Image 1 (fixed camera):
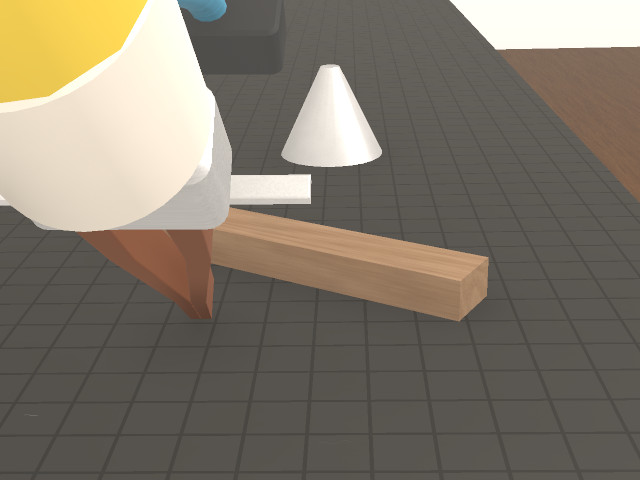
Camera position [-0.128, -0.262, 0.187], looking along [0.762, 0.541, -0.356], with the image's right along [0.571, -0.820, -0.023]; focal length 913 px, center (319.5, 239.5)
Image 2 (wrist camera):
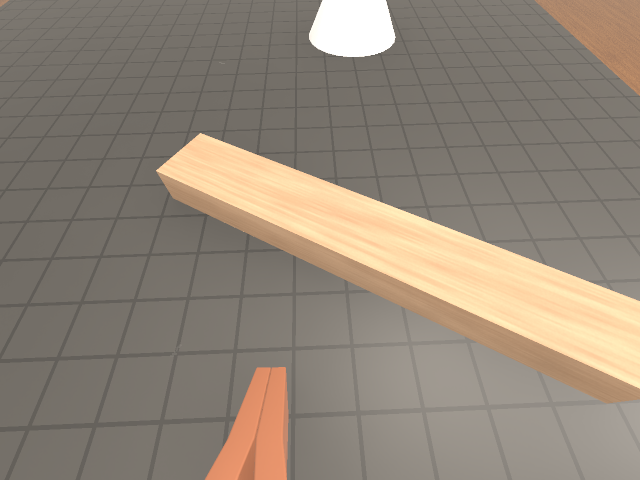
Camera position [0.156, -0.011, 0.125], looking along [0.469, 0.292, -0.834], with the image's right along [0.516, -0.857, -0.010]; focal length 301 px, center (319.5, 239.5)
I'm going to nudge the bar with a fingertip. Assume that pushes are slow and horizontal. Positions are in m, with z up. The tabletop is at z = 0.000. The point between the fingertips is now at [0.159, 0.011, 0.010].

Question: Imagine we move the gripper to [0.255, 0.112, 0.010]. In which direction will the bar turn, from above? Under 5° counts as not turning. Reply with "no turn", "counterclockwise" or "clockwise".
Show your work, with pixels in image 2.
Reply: The push goes from [272, 391] to [229, 140].
In image 2, it goes mostly up.
The center of mass is at [362, 240].
The push's line passes left of the center of mass.
Pushing up, left of the center of mass, turns it clockwise.
Answer: clockwise

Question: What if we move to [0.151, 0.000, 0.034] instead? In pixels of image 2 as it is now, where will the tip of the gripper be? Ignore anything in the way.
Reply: [276, 434]

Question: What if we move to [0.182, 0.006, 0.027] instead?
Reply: [319, 326]
